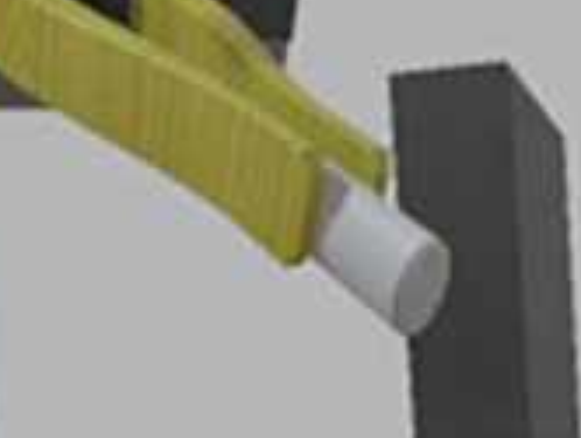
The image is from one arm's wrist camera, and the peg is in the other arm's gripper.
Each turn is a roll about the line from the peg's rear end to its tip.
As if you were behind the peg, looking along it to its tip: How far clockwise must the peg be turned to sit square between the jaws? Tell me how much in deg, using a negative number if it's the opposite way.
3.7

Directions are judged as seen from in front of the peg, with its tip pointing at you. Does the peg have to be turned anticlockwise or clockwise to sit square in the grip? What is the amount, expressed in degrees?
anticlockwise, 3.7°
